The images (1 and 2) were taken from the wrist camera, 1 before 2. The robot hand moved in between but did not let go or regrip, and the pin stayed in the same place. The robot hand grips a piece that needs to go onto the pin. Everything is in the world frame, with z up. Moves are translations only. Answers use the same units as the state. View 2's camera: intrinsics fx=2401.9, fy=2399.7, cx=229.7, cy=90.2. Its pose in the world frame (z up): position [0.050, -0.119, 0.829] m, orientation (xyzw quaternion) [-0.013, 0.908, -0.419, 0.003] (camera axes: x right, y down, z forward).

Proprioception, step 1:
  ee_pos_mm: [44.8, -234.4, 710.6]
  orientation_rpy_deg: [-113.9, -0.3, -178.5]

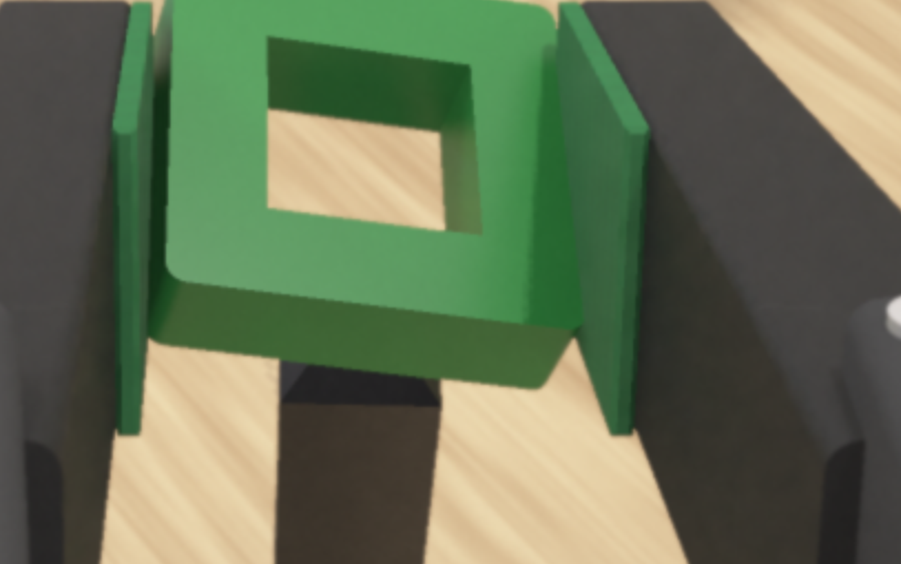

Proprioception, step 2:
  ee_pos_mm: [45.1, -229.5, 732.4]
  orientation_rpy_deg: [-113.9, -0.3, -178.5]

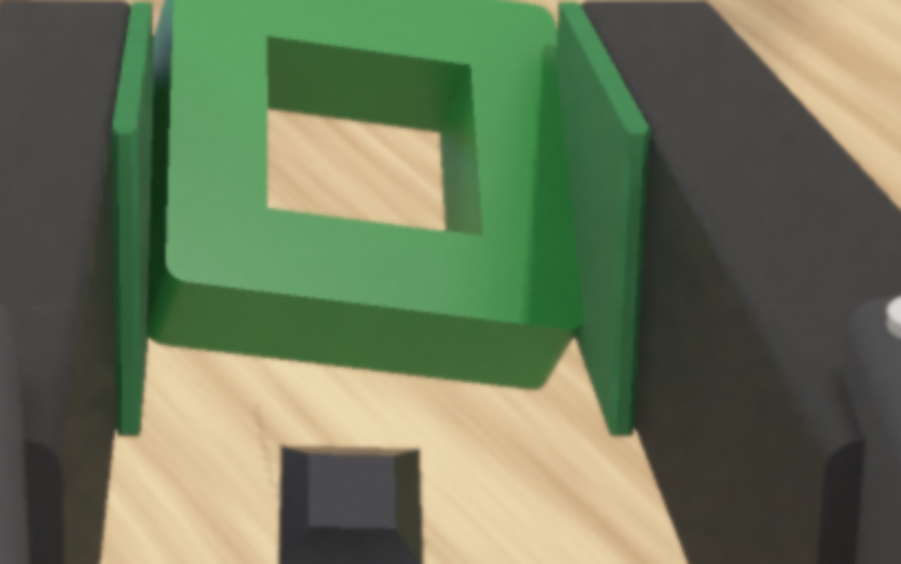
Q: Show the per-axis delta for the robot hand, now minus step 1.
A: [0.3, 4.9, 21.8]
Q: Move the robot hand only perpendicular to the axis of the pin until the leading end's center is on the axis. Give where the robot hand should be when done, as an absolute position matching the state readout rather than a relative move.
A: [43.5, -228.5, 732.3]
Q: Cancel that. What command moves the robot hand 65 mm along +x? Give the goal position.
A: [110.1, -229.5, 732.4]
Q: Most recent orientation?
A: [-113.9, -0.3, -178.5]
